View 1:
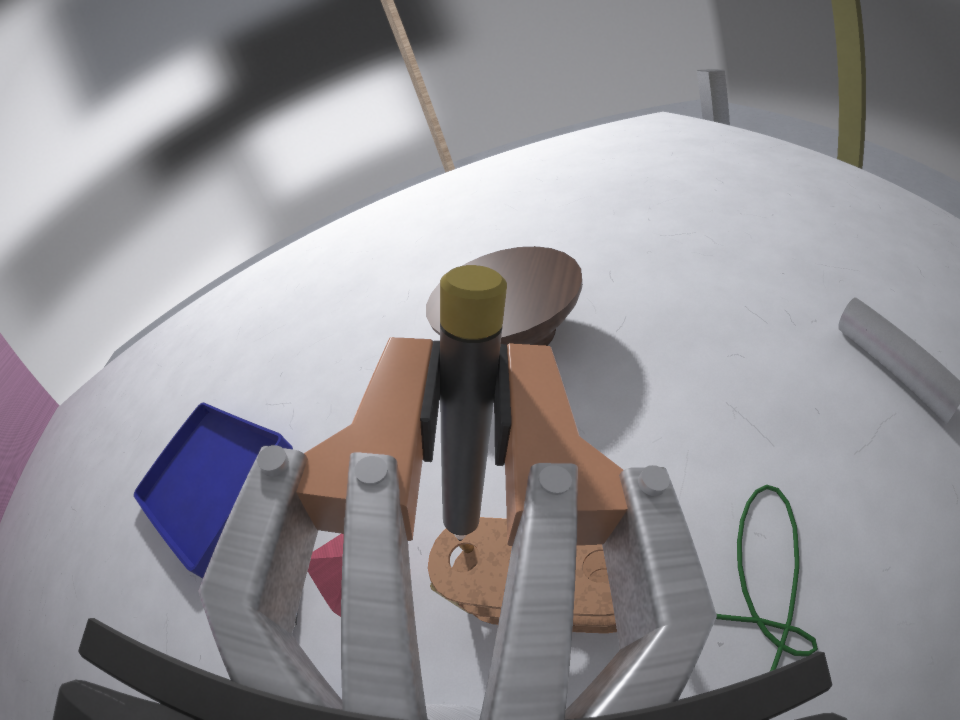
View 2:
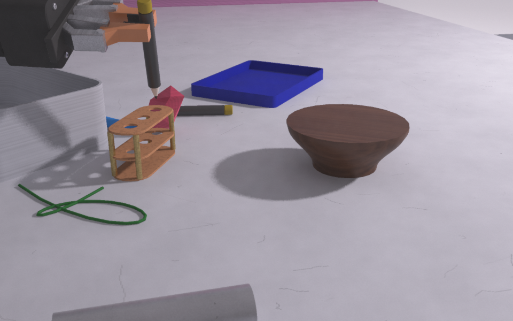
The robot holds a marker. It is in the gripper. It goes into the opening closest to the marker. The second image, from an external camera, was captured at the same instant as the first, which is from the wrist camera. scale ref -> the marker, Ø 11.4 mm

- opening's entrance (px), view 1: x=463, y=557
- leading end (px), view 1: x=460, y=539
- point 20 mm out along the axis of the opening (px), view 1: x=443, y=536
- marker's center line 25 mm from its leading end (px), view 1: x=461, y=503
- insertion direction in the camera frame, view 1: [0.28, 0.70, 0.65]
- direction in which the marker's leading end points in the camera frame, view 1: [-0.07, 0.76, 0.64]
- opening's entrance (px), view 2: x=155, y=109
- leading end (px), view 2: x=156, y=98
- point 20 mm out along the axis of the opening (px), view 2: x=153, y=88
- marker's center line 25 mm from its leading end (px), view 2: x=153, y=75
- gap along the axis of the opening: 11.2 mm
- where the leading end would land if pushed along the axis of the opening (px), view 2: x=156, y=110
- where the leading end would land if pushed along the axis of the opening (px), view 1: x=470, y=551
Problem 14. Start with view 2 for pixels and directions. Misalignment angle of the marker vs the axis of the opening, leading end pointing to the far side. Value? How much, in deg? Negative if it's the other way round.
20
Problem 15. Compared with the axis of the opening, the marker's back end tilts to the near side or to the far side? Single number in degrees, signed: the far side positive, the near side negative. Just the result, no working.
-20
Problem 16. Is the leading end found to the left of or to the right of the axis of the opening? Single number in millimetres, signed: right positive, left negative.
1.5
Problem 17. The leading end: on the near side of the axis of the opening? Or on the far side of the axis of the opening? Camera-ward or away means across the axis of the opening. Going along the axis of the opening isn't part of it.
near side
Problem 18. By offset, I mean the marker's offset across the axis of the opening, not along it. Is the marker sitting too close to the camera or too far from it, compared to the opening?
Too close
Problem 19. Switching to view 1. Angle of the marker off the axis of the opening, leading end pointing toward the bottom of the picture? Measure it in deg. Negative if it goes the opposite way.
3
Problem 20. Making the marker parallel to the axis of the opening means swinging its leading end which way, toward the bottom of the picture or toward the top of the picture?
up
